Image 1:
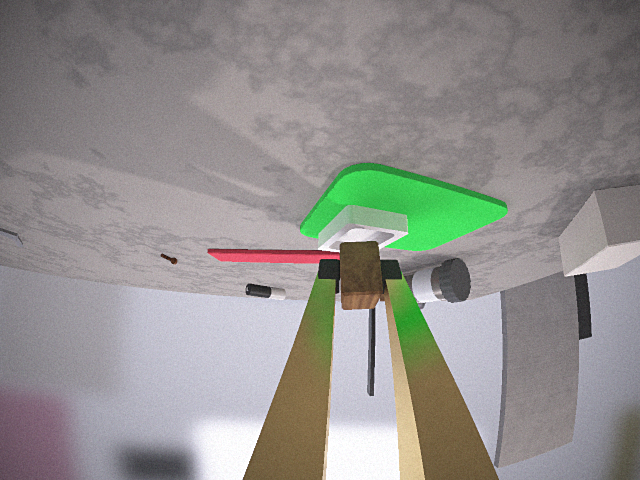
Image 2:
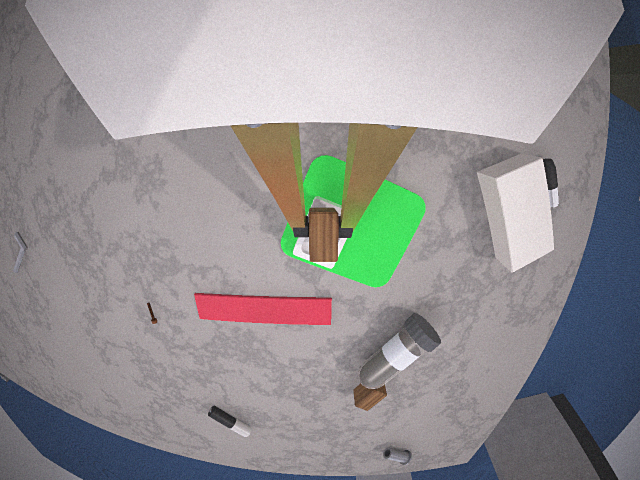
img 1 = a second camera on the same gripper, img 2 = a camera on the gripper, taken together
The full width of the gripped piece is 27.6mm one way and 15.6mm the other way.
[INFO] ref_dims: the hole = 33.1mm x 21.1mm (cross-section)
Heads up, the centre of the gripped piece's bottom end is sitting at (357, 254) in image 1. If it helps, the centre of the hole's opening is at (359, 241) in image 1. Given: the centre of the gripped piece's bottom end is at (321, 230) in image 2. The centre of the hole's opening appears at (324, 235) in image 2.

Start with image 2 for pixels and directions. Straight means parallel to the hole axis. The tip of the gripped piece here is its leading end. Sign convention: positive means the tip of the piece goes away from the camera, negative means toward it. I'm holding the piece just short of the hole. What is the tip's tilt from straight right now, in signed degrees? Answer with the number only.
7.5
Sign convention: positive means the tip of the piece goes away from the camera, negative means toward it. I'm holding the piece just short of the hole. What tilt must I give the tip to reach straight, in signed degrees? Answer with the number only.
-7.5
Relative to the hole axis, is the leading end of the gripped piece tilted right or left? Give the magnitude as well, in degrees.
Left, 3.3 degrees
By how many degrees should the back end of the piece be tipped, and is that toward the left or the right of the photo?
3.3°, toward the left.
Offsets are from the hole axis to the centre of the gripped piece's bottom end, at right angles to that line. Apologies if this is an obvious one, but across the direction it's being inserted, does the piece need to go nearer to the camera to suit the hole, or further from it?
further
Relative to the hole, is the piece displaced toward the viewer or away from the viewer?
Toward the viewer
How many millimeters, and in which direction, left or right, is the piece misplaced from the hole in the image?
1.4 mm, left
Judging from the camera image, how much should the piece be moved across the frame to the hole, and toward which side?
1.4 mm toward the right
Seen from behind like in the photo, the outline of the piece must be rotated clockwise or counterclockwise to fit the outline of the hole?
clockwise
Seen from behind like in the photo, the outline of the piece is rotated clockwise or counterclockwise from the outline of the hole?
counterclockwise
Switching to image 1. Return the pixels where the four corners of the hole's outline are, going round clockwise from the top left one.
(326, 248), (353, 227), (398, 234), (364, 253)
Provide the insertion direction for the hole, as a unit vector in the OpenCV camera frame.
[0.03, -0.95, 0.31]
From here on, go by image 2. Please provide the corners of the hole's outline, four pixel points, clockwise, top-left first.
(318, 205), (349, 218), (329, 262), (299, 251)
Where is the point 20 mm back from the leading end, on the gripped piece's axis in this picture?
(323, 237)
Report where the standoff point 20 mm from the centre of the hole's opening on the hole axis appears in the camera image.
(324, 246)
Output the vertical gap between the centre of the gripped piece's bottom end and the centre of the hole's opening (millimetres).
7.4 mm
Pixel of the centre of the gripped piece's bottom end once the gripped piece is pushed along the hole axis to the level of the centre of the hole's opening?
(321, 226)
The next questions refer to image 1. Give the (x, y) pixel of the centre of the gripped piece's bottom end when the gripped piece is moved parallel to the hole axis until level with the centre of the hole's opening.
(357, 238)
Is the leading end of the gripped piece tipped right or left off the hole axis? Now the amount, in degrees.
Left, 3.7 degrees
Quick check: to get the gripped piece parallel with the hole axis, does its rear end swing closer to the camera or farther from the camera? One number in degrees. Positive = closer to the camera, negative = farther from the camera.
-7.3
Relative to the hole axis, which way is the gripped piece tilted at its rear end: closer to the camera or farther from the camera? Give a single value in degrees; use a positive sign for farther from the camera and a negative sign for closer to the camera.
-7.3
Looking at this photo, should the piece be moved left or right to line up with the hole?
It should be moved right.
